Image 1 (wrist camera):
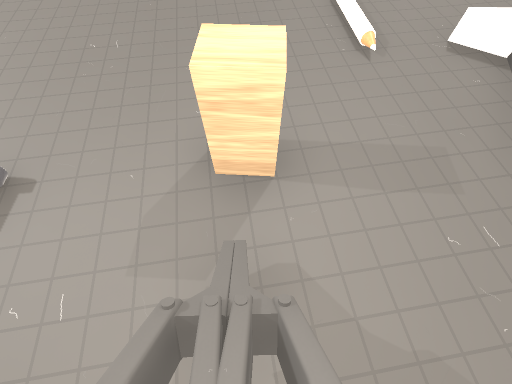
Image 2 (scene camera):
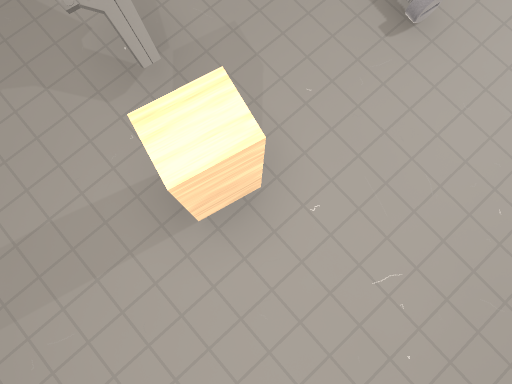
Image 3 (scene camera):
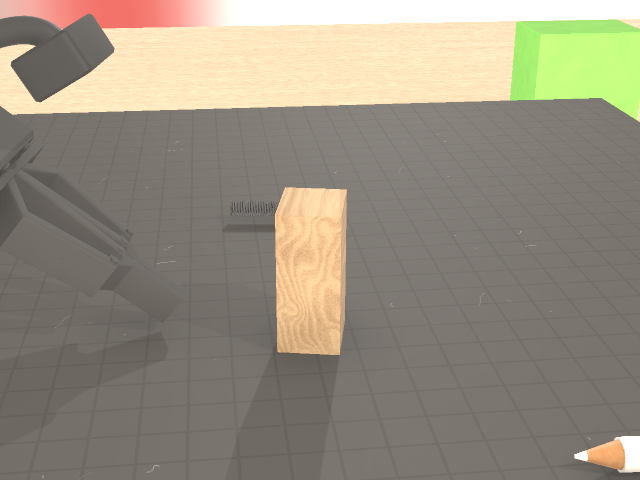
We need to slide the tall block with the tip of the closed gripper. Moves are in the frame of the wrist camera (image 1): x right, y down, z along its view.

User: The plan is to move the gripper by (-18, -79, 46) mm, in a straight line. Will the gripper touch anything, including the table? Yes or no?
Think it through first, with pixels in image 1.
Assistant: Path of the gripper's tip: (235, 256) to (216, 129)
Height above the table: 14 mm to 14 mm
After 57 mm, a finger hits the tall block at (229, 154).
Answer: Yes

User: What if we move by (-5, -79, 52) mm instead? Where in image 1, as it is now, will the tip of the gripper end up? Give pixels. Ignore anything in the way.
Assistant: (234, 130)

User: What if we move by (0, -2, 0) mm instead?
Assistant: (235, 253)

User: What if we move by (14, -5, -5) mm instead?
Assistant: (263, 249)

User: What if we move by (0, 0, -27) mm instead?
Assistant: (230, 272)
